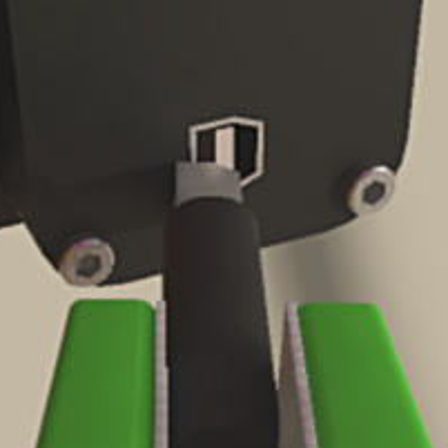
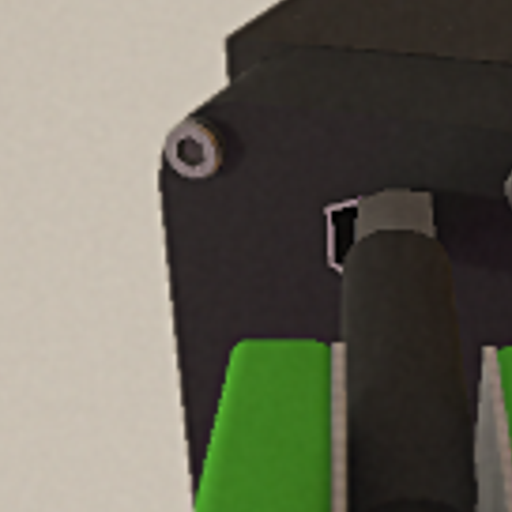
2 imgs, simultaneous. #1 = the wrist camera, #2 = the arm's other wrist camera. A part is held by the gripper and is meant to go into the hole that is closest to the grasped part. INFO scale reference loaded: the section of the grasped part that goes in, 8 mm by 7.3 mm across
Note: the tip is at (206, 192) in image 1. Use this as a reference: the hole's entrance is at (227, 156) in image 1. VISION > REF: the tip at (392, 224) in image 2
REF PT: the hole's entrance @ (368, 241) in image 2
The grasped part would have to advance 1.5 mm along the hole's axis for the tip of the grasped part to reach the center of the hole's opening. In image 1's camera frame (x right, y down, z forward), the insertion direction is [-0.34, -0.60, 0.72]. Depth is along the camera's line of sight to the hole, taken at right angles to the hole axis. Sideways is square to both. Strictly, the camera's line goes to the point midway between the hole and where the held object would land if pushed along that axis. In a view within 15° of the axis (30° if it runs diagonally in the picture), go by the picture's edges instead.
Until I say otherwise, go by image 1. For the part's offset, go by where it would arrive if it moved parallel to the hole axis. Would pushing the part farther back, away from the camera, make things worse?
Yes

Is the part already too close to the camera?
No

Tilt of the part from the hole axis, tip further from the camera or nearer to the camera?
Further

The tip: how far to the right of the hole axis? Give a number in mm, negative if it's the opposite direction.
-4.5

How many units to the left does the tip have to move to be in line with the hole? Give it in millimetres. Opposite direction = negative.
-4.5

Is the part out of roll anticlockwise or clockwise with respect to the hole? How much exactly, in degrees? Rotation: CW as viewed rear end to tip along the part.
4° clockwise
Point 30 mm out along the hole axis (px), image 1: (348, 292)
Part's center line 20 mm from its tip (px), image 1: (211, 282)
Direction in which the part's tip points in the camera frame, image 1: [0.03, -0.61, 0.79]
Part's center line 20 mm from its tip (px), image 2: (398, 328)
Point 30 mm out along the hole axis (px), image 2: (247, 380)
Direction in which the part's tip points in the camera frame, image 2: [0.03, -0.61, 0.79]
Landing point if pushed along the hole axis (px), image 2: (397, 218)
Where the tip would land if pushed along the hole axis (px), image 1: (201, 186)

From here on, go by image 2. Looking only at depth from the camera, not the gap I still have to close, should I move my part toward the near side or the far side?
Toward the far side.

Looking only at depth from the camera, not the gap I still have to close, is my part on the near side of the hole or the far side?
It's on the near side.

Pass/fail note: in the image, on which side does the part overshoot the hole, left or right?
Right

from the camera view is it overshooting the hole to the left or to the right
to the right
